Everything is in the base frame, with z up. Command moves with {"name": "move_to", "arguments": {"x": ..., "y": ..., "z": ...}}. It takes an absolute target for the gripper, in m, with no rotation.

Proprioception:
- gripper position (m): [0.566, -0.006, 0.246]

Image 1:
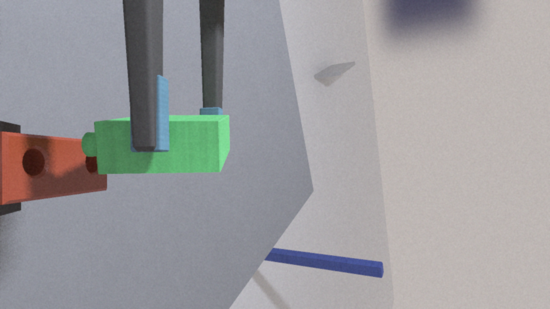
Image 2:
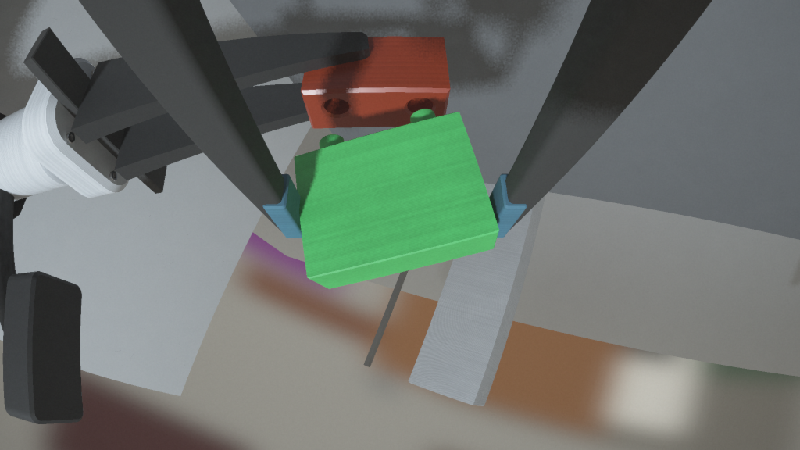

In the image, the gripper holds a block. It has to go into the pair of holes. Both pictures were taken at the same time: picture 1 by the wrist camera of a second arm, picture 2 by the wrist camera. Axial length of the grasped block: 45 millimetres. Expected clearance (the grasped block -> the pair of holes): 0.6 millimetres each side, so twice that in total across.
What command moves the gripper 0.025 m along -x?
{"name": "move_to", "arguments": {"x": 0.541, "y": -0.006, "z": 0.246}}
